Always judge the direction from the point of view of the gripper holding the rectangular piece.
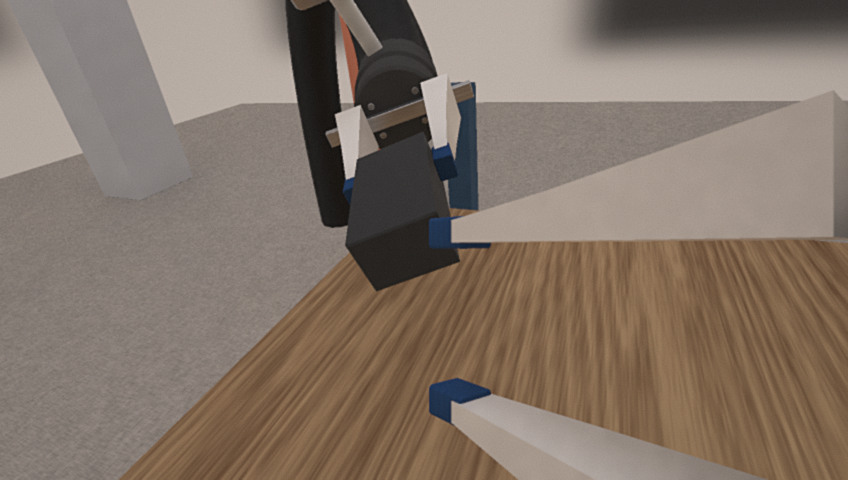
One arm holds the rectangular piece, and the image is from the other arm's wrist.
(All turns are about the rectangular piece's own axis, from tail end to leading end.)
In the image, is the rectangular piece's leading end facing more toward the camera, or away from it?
toward
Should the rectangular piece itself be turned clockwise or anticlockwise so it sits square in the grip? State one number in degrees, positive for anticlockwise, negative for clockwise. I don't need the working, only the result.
3.3
